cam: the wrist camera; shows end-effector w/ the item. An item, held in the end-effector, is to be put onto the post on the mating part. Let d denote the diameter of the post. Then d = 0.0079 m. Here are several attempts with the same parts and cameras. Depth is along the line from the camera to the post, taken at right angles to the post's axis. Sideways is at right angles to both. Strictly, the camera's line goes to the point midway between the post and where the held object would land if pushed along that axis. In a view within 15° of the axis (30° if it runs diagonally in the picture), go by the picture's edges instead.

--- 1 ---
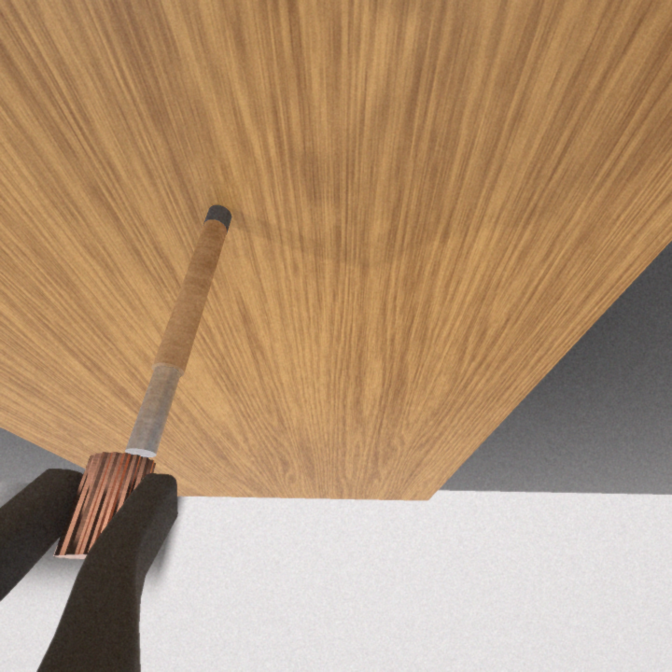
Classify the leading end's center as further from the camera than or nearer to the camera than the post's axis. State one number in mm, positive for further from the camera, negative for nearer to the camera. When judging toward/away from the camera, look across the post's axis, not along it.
-6.3
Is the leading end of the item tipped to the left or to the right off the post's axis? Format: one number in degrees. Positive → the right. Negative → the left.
-2
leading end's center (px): (123, 460)
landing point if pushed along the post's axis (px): (129, 444)

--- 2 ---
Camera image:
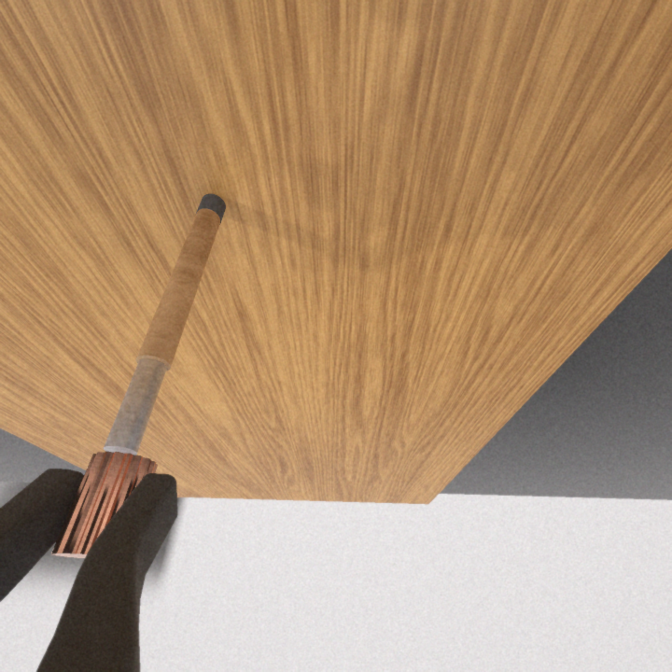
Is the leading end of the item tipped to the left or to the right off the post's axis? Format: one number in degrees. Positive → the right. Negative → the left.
0
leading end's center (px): (126, 460)
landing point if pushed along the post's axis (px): (129, 451)

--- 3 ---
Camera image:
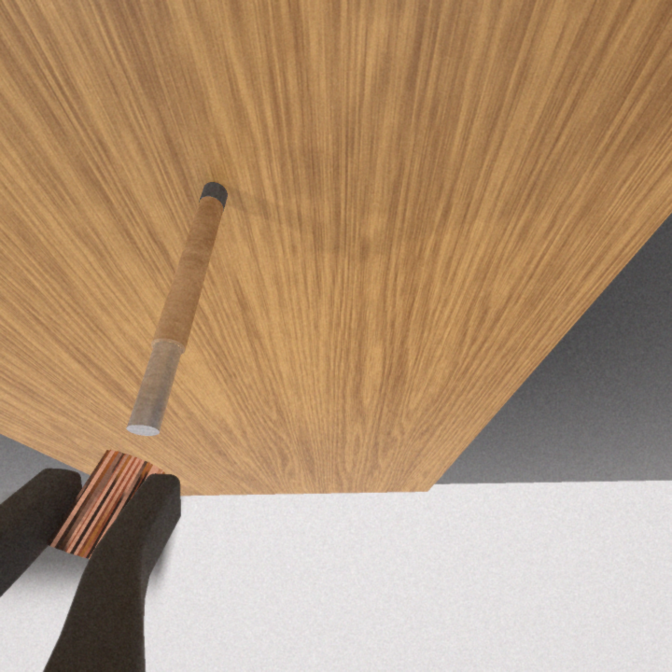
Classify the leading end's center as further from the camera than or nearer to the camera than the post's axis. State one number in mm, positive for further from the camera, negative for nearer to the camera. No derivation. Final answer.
1.2
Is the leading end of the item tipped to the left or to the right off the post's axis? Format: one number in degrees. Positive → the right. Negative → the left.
14
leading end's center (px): (136, 462)
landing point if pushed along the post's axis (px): (145, 432)

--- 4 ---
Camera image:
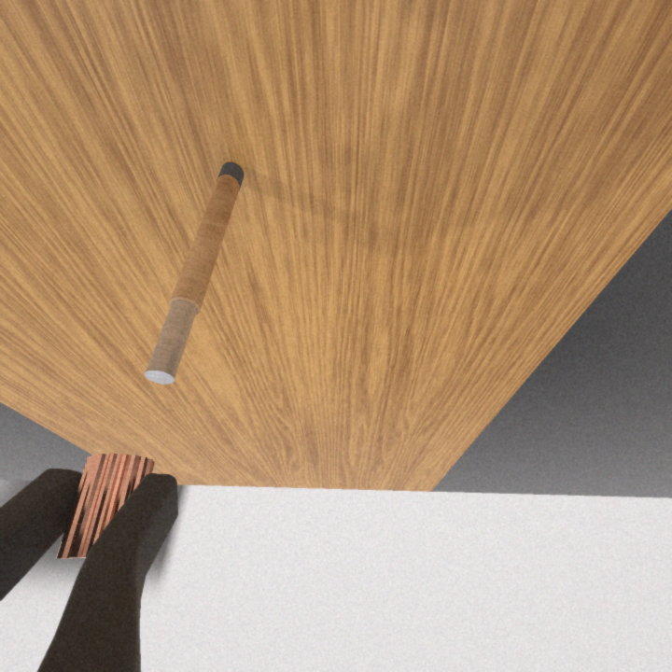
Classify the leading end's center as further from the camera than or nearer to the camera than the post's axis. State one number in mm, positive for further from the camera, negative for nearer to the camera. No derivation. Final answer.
3.5
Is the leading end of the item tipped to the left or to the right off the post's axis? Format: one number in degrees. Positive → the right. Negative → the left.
-5
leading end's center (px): (122, 460)
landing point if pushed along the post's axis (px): (151, 380)

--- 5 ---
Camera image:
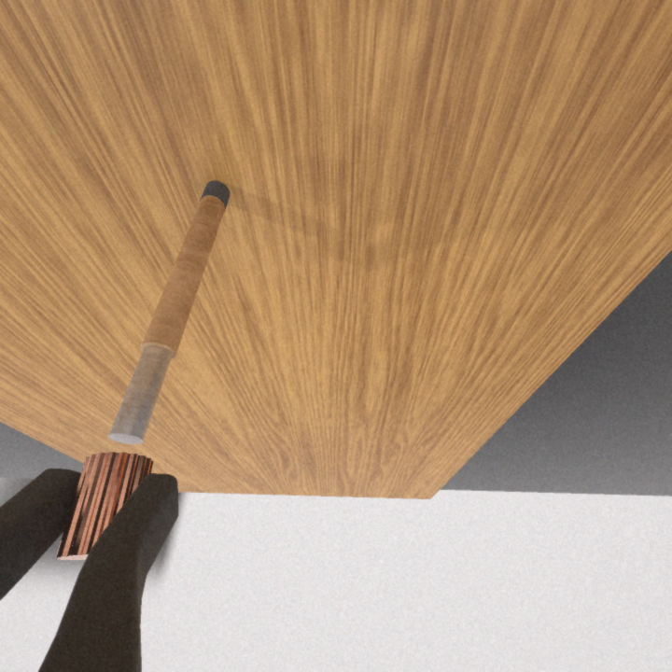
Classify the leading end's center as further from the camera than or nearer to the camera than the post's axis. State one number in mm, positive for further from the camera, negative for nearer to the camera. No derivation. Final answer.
3.9
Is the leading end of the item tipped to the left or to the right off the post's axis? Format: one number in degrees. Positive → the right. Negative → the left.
-6
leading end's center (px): (120, 460)
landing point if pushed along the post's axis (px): (126, 443)

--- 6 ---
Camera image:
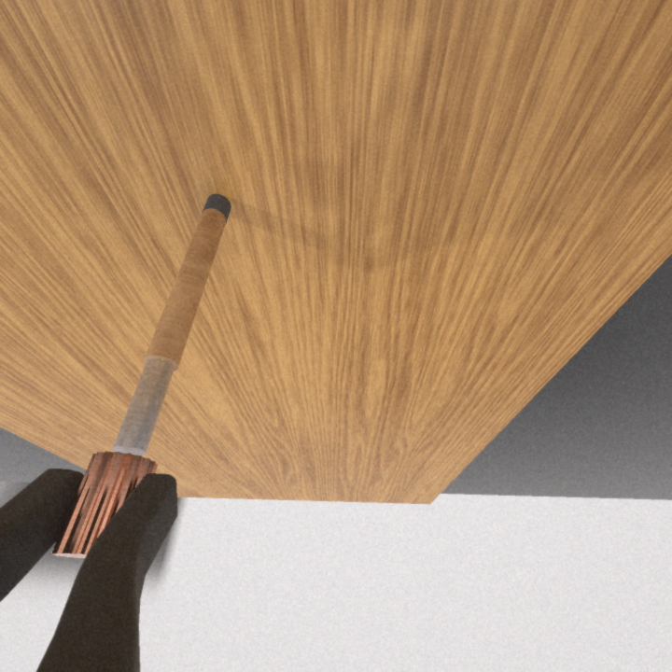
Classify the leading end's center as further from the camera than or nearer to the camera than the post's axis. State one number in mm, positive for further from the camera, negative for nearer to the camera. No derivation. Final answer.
0.0
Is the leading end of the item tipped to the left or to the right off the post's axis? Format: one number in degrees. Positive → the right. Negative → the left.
0
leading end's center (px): (126, 460)
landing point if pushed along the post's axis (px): (129, 451)

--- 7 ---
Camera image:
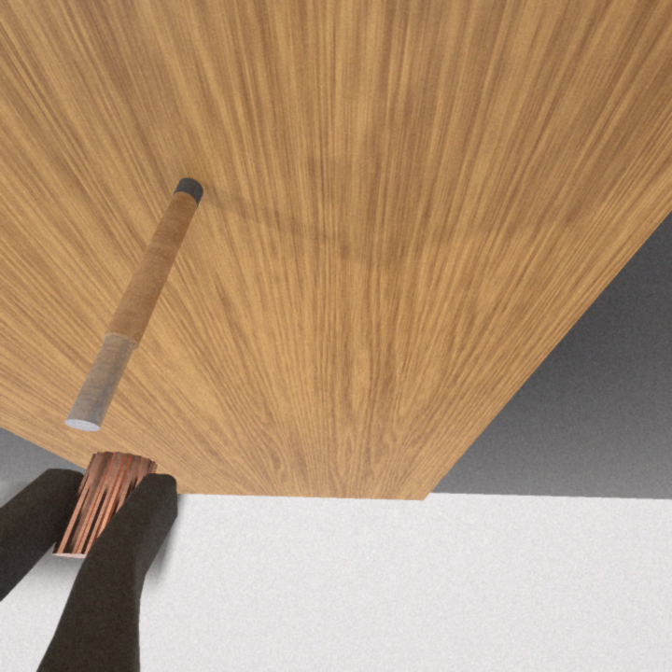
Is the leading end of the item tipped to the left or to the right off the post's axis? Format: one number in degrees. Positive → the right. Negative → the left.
0
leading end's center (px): (126, 460)
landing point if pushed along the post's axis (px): (136, 432)

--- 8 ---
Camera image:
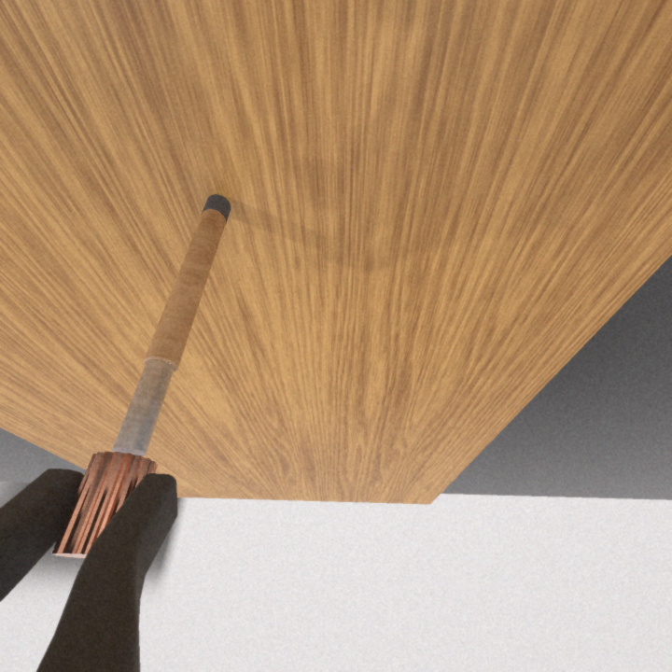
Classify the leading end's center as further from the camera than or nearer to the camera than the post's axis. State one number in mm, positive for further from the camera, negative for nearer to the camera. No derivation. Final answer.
0.0
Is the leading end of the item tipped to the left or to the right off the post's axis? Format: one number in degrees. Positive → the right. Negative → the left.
0
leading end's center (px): (126, 460)
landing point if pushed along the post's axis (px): (129, 452)
